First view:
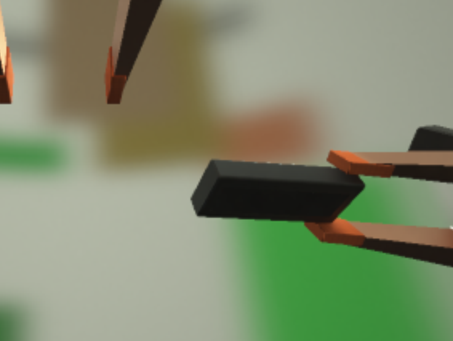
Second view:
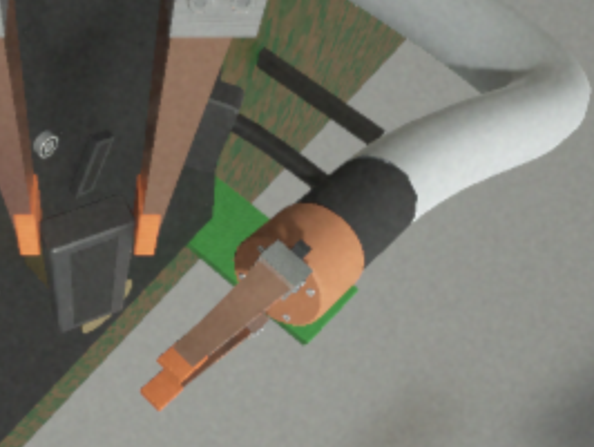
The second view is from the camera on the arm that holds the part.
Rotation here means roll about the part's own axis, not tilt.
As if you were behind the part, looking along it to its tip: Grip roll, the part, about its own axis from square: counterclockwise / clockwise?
counterclockwise
